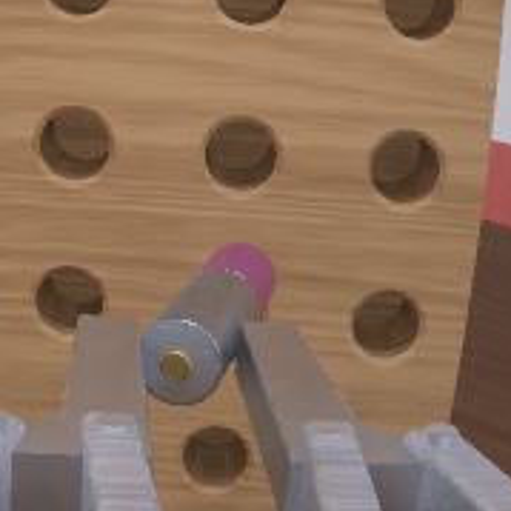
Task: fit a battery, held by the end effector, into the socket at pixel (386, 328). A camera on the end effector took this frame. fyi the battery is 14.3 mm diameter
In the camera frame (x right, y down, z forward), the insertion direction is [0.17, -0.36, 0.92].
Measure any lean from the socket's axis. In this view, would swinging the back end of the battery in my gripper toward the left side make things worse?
Yes

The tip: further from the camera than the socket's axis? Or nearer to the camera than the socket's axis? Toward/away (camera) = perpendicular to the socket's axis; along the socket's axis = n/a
nearer

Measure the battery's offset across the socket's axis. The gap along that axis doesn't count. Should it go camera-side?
No.

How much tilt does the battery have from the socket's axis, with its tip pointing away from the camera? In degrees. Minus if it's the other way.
+4.8

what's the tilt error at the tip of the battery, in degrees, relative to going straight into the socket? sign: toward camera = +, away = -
-4.8°

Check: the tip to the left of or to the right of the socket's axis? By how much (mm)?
left, 26.3 mm

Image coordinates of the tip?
(241,277)

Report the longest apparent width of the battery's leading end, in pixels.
73 px

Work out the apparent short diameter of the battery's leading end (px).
68 px

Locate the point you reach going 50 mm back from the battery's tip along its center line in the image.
(177,364)

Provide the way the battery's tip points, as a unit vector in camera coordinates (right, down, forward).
[0.38, -0.33, 0.87]

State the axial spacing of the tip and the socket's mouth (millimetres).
16.4 mm

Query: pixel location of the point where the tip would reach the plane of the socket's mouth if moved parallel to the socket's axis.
(239,254)
